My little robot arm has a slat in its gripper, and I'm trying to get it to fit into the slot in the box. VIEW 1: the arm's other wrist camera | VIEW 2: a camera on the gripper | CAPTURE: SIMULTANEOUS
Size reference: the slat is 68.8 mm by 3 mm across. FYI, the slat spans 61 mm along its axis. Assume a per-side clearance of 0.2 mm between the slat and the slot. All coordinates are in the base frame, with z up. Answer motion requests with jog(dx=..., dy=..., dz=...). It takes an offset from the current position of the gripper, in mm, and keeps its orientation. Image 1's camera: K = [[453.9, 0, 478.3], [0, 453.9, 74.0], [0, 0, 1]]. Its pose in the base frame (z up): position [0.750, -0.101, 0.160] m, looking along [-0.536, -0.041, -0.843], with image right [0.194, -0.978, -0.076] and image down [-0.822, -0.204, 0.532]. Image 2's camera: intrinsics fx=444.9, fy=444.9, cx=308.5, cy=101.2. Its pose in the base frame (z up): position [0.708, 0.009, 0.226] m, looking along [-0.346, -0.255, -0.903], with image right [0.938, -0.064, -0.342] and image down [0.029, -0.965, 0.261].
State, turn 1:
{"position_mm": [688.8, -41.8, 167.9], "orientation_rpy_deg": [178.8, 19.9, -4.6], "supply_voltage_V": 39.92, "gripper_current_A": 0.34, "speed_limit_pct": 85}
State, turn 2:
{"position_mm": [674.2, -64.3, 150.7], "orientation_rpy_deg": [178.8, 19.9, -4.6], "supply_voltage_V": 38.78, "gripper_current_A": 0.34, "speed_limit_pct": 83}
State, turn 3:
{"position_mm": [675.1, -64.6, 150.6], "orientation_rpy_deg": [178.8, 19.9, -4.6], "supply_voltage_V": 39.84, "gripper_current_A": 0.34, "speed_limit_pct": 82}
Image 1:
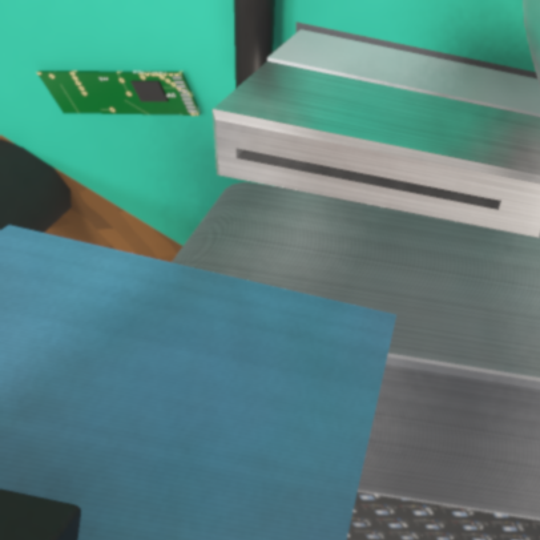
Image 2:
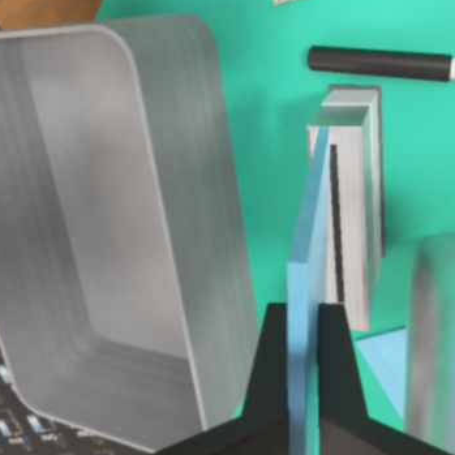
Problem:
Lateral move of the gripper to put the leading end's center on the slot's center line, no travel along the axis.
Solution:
jog(dx=-3.3, dy=-19.5, dz=0.4)
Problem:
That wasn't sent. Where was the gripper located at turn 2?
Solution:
[674.2, -64.3, 150.7]
